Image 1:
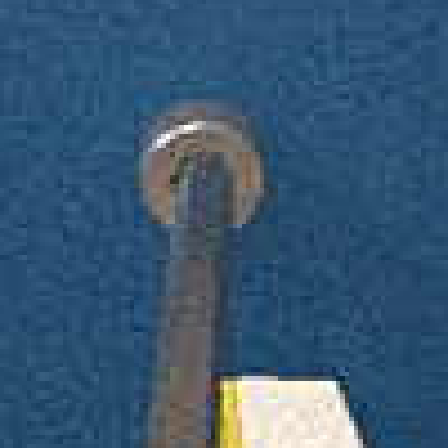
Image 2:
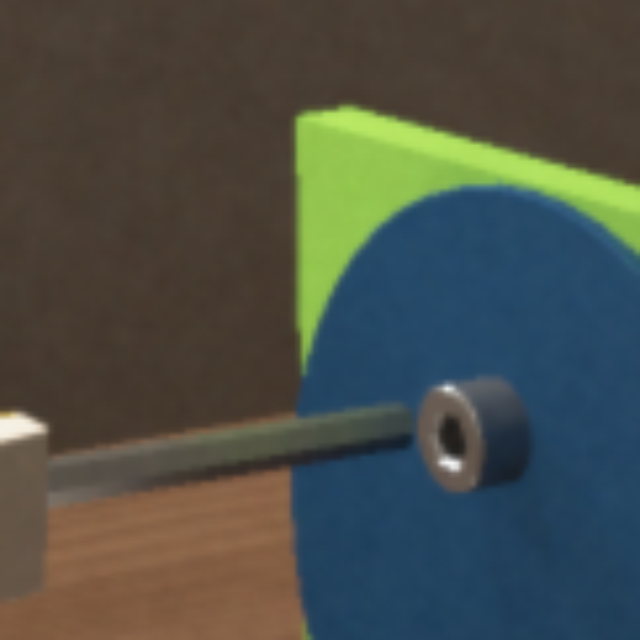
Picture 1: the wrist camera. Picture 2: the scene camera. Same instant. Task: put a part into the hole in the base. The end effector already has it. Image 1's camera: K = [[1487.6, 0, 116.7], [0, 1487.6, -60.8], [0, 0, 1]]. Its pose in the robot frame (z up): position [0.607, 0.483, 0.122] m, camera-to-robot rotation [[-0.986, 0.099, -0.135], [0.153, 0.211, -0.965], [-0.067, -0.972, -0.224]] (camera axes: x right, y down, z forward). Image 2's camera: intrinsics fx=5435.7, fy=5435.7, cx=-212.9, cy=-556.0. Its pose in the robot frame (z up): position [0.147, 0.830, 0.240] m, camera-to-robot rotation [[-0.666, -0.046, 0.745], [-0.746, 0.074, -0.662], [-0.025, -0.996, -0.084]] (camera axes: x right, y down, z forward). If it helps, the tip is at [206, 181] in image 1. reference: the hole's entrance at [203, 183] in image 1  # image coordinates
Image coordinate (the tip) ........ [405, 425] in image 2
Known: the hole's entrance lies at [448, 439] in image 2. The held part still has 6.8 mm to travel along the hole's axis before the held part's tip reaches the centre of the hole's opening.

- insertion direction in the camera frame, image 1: [0.05, -0.23, 0.97]
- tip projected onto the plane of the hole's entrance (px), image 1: [205, 156]
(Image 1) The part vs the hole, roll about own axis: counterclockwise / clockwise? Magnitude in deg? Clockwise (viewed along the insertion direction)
4° clockwise
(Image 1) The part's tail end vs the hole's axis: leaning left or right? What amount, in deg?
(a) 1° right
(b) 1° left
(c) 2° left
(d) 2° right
c
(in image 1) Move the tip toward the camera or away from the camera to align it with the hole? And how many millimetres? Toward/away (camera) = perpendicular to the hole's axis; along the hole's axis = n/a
3.0 mm away
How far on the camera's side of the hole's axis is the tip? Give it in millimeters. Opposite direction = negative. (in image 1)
3.0
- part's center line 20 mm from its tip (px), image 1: [200, 270]
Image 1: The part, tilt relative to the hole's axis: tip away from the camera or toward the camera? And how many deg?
1° away
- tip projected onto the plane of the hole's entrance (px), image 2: [450, 416]
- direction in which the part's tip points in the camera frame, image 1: [0.09, -0.22, 0.97]
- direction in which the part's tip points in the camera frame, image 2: [0.88, -0.05, 0.47]
